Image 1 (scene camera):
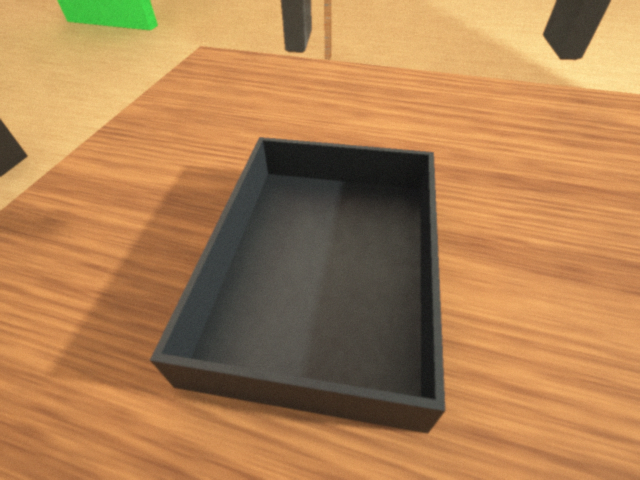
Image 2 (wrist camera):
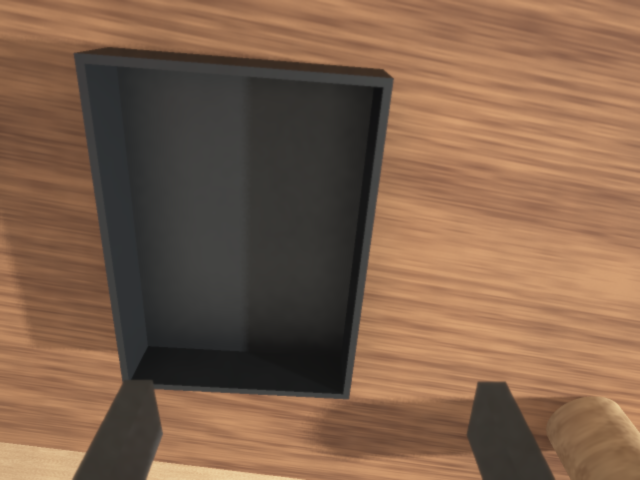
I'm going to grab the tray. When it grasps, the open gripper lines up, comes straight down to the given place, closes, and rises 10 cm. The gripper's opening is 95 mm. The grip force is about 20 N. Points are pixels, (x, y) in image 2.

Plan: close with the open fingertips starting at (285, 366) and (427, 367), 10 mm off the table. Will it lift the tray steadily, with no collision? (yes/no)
no
